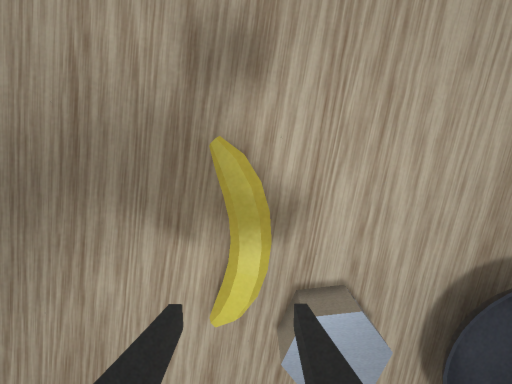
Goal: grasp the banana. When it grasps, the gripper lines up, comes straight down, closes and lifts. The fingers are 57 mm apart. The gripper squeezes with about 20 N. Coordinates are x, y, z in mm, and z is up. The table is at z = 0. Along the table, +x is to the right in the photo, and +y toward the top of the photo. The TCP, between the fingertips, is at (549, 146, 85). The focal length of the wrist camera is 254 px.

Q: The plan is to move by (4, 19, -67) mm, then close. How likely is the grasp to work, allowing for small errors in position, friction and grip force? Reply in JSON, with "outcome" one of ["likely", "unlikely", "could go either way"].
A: {"outcome": "could go either way"}

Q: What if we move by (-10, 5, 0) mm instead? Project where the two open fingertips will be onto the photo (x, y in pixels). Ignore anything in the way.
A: (162, 306) and (273, 306)

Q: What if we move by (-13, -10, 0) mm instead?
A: (159, 332) and (269, 331)

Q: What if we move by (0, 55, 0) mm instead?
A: (177, 211) and (296, 210)

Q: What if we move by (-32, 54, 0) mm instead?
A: (110, 213) and (229, 212)
